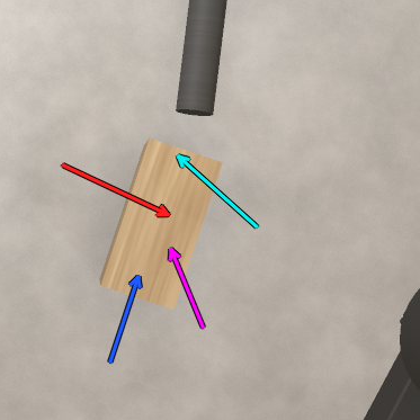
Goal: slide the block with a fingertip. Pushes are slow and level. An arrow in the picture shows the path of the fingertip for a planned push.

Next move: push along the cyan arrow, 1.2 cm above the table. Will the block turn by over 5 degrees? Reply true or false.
true
